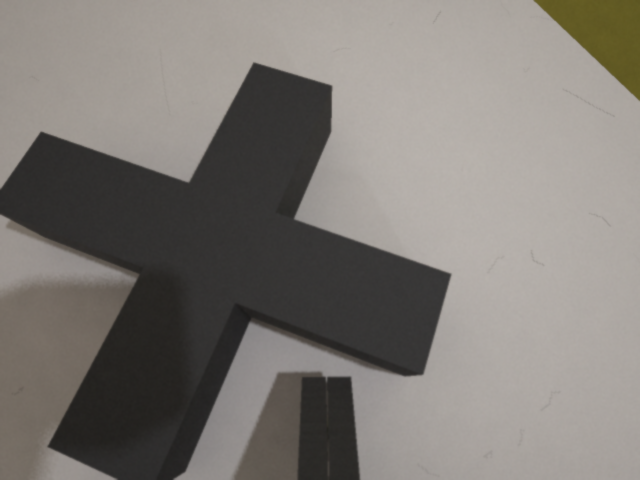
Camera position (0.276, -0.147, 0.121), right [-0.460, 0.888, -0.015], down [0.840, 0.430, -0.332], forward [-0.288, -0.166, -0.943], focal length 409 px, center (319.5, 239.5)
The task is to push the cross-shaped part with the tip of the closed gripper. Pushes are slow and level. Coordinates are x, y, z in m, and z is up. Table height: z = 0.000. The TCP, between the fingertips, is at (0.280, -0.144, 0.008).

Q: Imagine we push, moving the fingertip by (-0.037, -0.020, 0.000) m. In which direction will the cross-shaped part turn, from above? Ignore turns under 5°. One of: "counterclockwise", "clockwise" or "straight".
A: counterclockwise

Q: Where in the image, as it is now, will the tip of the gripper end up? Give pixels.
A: (323, 247)

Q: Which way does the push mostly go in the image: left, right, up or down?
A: up
